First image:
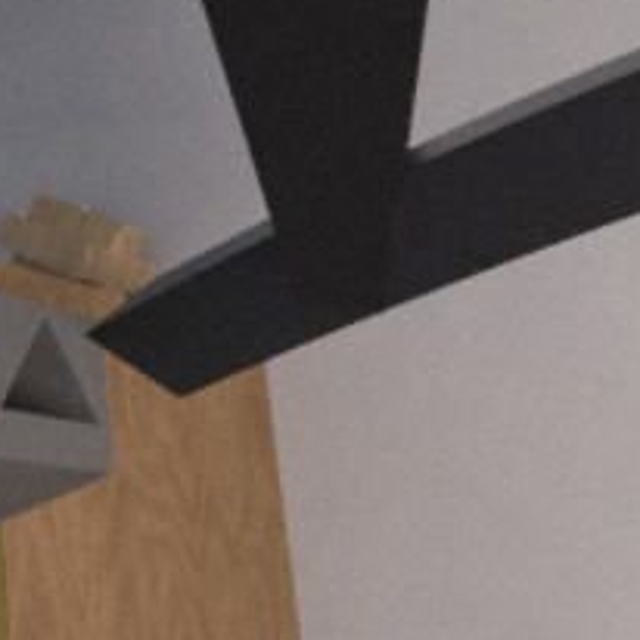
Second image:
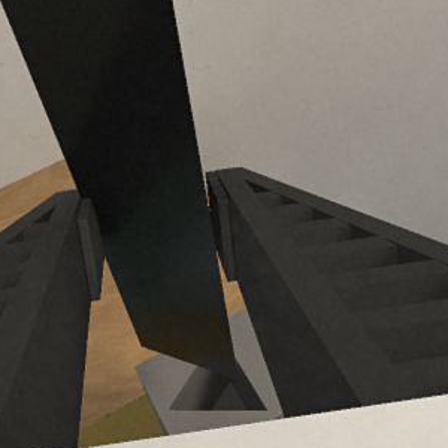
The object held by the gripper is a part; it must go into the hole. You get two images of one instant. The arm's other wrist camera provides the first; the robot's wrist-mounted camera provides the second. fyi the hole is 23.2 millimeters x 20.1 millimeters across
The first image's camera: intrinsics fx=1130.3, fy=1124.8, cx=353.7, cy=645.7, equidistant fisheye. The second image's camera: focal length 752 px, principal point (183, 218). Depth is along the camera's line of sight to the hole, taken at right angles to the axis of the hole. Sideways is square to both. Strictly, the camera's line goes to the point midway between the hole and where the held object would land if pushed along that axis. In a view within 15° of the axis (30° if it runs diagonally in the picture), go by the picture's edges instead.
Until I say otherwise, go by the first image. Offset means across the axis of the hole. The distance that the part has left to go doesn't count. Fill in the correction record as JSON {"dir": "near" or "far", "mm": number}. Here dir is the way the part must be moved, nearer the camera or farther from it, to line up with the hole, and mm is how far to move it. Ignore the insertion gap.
{"dir": "near", "mm": 2.0}
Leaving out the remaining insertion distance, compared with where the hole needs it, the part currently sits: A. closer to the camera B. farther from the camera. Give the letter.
B
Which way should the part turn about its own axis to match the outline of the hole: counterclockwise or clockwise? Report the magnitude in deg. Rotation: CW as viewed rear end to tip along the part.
counterclockwise, 20 degrees
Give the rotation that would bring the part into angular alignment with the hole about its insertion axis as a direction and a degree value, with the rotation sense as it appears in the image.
anticlockwise 20 deg
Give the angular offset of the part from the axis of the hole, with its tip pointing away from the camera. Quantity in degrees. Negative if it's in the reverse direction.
0
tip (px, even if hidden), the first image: (137, 338)
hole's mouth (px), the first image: (49, 383)
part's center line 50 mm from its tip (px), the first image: (373, 223)
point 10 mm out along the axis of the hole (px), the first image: (84, 364)
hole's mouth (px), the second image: (217, 382)
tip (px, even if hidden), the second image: (200, 337)
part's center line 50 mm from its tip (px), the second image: (166, 201)
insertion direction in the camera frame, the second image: [0.13, 0.57, 0.81]
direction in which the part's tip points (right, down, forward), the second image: [0.13, 0.57, 0.81]
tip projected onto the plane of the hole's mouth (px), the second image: (211, 378)
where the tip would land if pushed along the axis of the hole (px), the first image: (57, 380)
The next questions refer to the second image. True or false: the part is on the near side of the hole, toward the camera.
False
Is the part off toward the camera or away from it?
away
